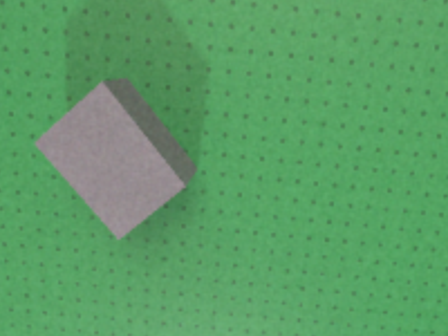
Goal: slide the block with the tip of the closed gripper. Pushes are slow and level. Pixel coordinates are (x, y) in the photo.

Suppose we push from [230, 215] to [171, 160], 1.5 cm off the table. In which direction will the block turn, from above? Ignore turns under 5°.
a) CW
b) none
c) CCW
c
